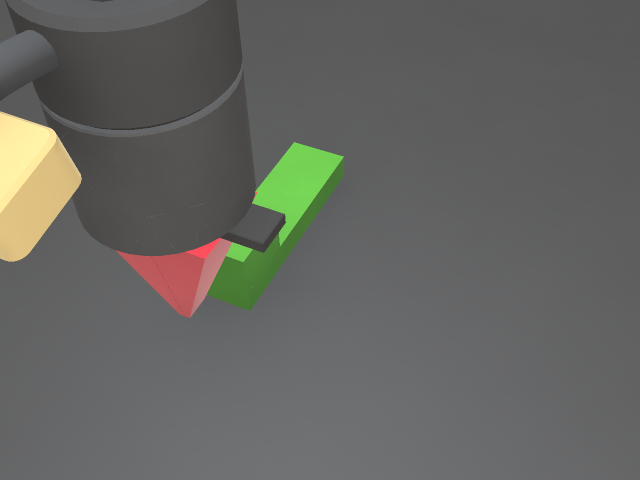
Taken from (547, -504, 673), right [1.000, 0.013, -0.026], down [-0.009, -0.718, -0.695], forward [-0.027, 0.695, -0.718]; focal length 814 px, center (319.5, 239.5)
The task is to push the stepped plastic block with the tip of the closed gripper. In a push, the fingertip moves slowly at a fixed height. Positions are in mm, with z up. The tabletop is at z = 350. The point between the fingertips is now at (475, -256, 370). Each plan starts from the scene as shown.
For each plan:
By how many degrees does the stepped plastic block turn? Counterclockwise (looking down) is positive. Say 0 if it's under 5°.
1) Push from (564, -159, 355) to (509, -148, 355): 32
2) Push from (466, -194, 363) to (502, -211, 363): 29
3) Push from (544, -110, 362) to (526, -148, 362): 0
